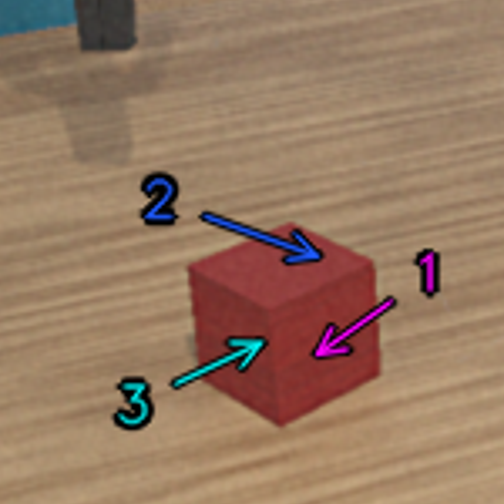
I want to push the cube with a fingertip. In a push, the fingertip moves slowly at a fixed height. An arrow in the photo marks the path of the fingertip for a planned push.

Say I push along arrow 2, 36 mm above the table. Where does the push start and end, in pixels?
From (204, 216) to (316, 256)

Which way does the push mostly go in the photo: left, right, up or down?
right

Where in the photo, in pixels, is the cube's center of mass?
(285, 321)

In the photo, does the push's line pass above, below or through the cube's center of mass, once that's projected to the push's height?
Above it

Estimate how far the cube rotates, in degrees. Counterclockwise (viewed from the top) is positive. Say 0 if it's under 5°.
-42
